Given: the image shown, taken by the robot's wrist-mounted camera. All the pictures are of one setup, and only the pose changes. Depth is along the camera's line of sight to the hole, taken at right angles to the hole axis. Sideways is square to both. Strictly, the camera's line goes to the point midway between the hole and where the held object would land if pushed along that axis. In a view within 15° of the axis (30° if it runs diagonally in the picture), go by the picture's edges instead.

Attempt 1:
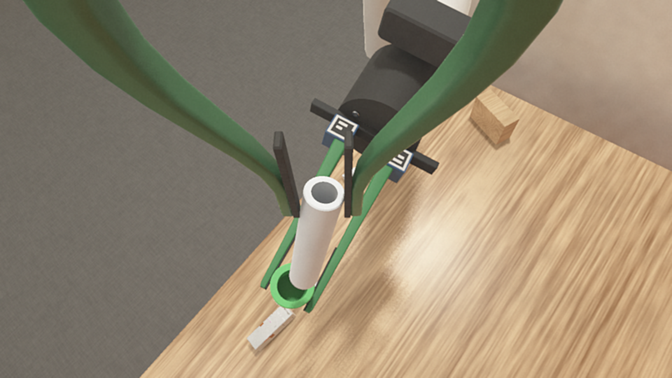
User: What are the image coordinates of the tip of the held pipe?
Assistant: (304, 275)

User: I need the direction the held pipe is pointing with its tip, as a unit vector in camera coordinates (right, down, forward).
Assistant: [-0.16, 0.57, 0.80]

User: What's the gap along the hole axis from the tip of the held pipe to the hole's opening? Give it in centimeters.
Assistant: Can't tell exactly from nearly end-on: about 1.60 to 3.60 cm. A look from the side would help.

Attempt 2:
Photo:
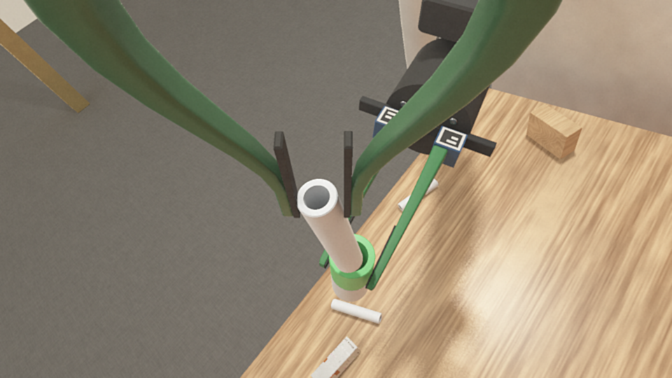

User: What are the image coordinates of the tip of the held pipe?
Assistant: (348, 258)

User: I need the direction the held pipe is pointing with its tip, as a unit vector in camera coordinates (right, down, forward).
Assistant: [0.18, 0.45, 0.88]

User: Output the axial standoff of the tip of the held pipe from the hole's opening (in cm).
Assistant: 1.21 cm

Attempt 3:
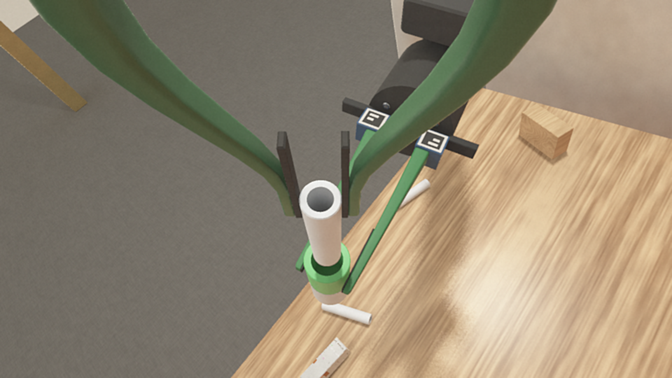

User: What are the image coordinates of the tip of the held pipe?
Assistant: (327, 252)

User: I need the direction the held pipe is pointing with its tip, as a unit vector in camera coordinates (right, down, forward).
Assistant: [0.01, 0.40, 0.92]

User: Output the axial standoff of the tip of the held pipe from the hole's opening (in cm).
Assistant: 1.06 cm

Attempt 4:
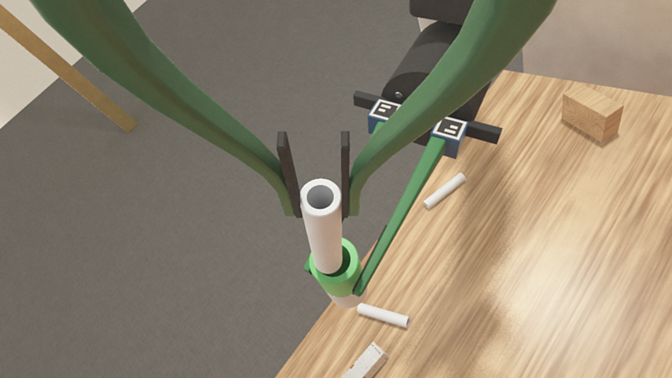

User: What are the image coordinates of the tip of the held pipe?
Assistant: (328, 259)

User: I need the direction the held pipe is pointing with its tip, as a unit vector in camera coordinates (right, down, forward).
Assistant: [0.02, 0.46, 0.89]

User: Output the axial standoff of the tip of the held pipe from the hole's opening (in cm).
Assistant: 0.10 cm
